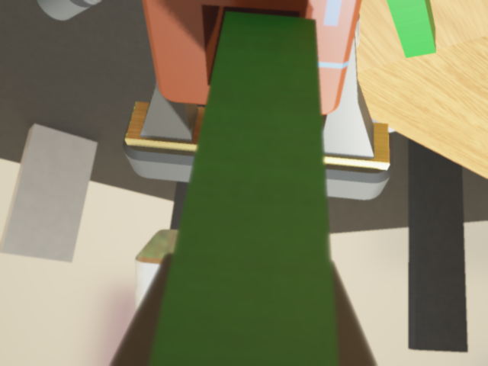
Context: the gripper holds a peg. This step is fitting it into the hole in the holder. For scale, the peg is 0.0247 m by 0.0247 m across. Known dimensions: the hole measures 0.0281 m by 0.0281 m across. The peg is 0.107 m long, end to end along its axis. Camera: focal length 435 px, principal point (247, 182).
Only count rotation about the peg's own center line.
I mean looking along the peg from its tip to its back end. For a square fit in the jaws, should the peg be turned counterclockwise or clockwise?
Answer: clockwise

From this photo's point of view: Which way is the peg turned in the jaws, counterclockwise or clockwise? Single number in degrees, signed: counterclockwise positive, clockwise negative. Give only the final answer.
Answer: -2

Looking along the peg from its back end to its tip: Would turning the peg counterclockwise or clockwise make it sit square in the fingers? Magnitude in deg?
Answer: counterclockwise, 2°

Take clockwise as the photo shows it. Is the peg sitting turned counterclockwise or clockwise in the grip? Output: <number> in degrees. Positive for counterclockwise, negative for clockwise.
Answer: -2
